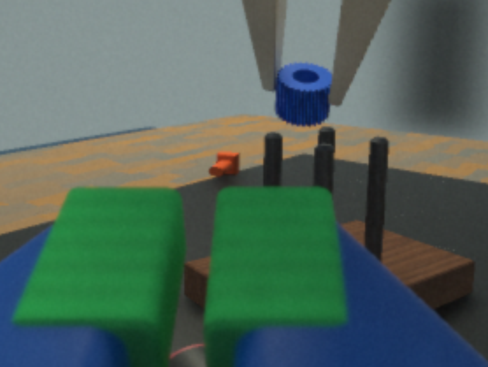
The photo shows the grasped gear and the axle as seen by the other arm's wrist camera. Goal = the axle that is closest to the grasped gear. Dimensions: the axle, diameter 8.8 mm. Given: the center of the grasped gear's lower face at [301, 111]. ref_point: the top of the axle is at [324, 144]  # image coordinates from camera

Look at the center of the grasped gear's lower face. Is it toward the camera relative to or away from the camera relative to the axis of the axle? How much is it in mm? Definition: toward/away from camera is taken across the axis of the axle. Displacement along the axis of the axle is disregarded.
Hard to tell from this view: somewhere between 5.0 mm toward and 12.0 mm away. A closer look or another angle would help.

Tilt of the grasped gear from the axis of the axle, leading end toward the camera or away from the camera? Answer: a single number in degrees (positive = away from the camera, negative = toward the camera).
26
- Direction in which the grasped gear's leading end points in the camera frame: [-0.05, 0.80, 0.60]
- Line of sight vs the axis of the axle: 80 deg
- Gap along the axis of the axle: 13.6 mm
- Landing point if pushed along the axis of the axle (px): [300, 142]
